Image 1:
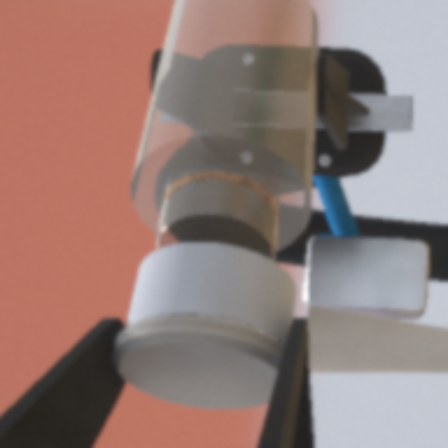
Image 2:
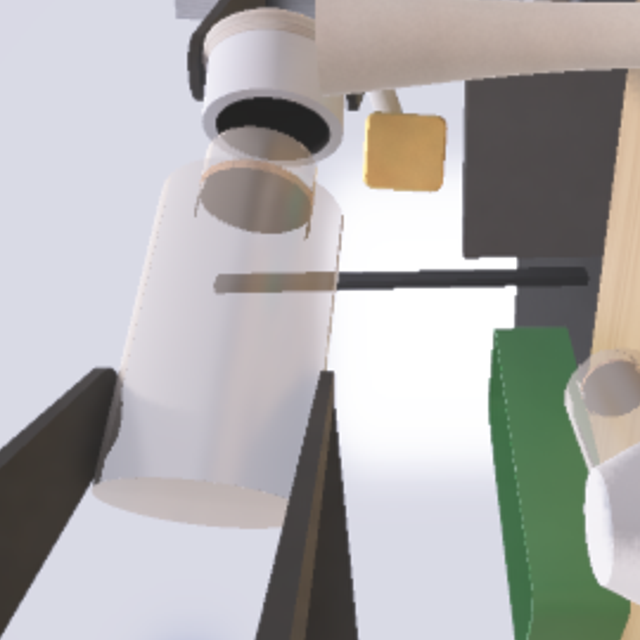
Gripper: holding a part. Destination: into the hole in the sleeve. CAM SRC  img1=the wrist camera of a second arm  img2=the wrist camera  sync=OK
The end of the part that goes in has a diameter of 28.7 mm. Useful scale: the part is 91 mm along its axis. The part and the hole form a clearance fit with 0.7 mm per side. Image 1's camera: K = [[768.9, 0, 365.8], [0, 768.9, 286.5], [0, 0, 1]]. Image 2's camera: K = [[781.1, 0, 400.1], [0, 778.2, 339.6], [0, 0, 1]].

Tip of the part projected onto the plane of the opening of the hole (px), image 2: x=265, y=131
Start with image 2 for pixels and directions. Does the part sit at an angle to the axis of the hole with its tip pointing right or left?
Right
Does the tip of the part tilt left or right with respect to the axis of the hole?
Right
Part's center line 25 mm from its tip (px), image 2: x=249, y=243
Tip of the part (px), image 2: x=263, y=161
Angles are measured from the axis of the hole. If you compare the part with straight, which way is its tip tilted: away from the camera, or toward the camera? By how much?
Away from the camera, 6 degrees
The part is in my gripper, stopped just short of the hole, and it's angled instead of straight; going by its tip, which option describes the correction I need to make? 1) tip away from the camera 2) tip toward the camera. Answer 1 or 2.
2
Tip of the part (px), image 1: x=215, y=252
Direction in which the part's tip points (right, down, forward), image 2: [0.07, -0.91, 0.42]
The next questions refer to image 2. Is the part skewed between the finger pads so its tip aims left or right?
Right
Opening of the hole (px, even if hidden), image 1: x=219, y=285
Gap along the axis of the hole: 9 mm
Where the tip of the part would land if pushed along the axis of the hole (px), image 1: x=210, y=285
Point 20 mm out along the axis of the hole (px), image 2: x=268, y=198
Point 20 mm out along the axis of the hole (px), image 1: x=230, y=216
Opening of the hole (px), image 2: x=273, y=131
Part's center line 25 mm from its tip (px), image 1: x=226, y=178
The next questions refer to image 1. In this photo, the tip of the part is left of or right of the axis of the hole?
Left
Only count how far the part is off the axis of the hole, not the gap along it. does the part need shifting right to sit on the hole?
yes
